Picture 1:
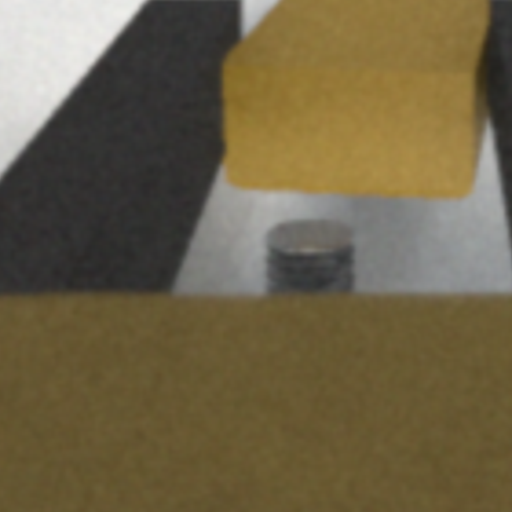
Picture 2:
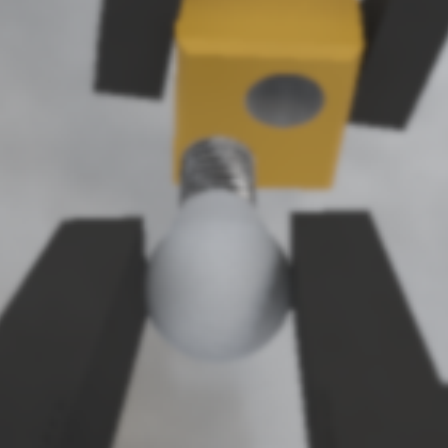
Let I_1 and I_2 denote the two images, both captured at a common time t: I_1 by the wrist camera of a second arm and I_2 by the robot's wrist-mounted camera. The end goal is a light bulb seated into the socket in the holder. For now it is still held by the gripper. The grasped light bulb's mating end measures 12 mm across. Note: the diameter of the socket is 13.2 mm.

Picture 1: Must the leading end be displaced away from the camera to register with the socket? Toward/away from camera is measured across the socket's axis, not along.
No

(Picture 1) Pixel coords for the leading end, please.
(310, 232)

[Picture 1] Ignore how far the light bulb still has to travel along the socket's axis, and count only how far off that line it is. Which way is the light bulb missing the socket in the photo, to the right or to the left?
It's missing it to the left.

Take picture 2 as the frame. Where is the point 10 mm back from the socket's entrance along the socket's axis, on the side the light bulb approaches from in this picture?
(287, 148)

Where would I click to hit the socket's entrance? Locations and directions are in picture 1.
(390, 165)

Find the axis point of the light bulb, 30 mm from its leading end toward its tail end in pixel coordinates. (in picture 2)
(219, 312)

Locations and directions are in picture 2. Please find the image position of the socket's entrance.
(285, 101)

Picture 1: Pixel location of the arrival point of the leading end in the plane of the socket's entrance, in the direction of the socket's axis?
(307, 153)

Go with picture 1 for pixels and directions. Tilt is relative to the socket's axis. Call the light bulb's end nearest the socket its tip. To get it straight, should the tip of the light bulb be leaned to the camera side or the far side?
Lean it 5° to the camera side.

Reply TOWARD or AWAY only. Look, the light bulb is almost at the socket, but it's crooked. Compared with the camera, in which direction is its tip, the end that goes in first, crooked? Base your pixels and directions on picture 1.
AWAY

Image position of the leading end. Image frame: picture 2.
(217, 161)

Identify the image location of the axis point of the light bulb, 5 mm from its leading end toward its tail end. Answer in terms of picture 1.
(310, 269)

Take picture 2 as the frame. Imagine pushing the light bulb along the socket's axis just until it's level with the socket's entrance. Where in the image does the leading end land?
(216, 109)

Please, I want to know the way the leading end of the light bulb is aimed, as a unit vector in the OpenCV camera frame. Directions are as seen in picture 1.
[0.02, -0.98, -0.19]

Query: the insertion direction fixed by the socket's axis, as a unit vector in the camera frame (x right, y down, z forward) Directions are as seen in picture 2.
[-0.05, -0.82, 0.56]

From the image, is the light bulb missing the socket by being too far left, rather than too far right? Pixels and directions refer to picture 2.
Yes

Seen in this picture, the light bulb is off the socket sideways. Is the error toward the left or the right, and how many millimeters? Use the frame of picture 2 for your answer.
Toward the left, 11 mm
